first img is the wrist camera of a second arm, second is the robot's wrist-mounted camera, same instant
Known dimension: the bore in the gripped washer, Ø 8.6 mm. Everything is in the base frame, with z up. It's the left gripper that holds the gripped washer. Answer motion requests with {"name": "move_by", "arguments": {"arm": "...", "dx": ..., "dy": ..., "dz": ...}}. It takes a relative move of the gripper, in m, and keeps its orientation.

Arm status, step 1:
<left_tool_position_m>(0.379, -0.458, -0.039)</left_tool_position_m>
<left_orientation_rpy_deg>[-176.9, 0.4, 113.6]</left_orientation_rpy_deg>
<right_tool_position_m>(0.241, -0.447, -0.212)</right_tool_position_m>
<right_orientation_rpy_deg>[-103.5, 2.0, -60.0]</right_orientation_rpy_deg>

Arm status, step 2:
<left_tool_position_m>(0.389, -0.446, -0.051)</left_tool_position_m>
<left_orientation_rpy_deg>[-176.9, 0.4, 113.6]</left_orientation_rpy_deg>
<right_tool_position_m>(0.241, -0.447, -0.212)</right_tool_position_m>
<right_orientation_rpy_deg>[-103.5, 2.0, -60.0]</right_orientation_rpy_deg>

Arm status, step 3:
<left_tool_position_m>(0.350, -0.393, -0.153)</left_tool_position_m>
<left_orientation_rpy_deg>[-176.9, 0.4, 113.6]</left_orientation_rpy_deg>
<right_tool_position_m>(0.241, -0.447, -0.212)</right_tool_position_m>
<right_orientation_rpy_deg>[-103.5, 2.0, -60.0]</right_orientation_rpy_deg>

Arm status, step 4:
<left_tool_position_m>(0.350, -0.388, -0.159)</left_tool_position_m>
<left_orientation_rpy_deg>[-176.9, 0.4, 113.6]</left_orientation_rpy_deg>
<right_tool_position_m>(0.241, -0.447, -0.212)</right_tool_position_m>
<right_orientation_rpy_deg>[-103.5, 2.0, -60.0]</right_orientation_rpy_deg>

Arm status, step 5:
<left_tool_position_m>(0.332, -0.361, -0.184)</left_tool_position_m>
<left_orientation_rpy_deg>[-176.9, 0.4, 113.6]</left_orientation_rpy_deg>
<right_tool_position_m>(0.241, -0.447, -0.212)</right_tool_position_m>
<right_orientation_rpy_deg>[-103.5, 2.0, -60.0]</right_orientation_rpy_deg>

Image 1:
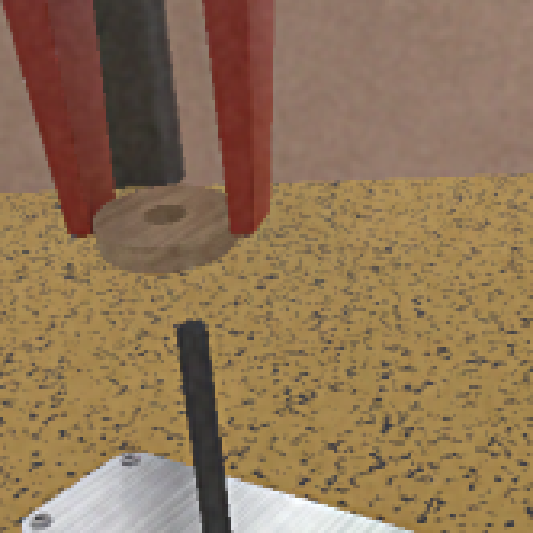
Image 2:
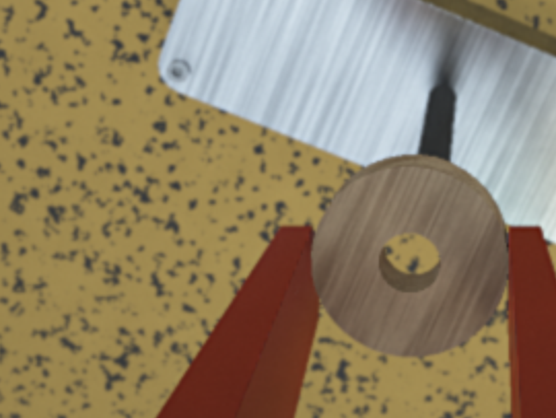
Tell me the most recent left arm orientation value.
[-176.9, 0.4, 113.6]
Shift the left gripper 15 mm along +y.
{"name": "move_by", "arguments": {"arm": "left", "dx": 0.000, "dy": 0.015, "dz": 0.000}}
